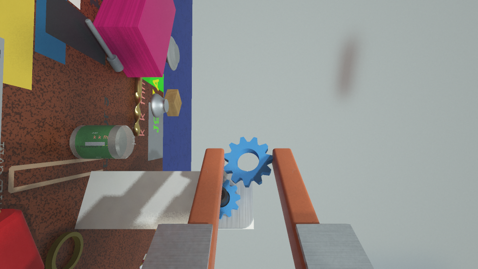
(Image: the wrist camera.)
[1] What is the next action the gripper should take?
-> Tilt the grasped cog's rear end 6.3° to the right, pivoting on its leading end. Move the grasped cog 22.4 mm to the left and 18.1 mm toward the bottom of the picture. Then slide it straight on.
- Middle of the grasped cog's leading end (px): [248, 163]
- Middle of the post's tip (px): [218, 194]
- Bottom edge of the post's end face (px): [218, 200]
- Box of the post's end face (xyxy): [212, 188, 224, 200]
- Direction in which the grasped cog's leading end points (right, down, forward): [0.11, 0.38, 0.92]
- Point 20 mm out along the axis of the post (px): [216, 190]
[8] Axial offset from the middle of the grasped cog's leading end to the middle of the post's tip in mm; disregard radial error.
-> Hard to tell when looking along the axis: probably 12 to 30 mm. A side view would help.
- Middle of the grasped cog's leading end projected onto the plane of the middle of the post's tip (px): [247, 171]
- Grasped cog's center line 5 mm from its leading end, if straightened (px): [248, 161]
